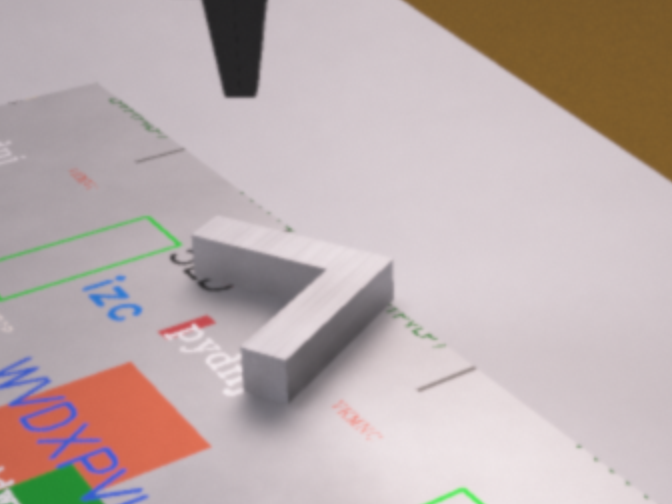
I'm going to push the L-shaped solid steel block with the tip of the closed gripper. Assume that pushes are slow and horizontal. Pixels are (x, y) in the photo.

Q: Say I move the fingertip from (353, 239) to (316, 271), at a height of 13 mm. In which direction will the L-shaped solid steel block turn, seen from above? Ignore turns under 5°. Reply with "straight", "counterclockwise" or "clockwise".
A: straight
